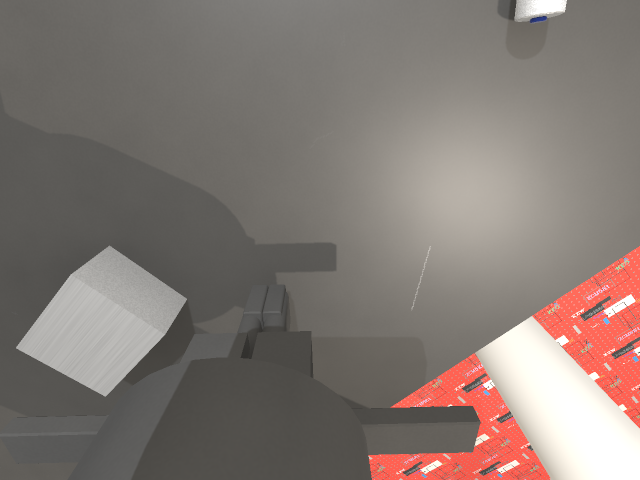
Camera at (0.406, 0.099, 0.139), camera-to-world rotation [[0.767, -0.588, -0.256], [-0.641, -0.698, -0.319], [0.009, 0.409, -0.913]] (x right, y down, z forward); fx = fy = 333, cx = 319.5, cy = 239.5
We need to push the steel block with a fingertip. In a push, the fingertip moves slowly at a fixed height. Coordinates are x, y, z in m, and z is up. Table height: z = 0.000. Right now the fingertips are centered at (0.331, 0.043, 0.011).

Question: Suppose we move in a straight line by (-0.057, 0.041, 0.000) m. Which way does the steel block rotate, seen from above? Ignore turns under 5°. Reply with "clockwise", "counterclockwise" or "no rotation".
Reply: no rotation

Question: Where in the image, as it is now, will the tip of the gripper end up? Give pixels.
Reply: (121, 317)

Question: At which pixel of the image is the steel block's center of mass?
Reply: (107, 321)

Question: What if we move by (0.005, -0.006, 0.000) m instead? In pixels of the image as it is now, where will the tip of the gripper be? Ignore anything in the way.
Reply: (287, 309)

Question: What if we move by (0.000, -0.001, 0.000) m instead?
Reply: (272, 308)

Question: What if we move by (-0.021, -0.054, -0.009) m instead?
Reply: (312, 378)

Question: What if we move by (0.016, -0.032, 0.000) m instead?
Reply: (340, 330)
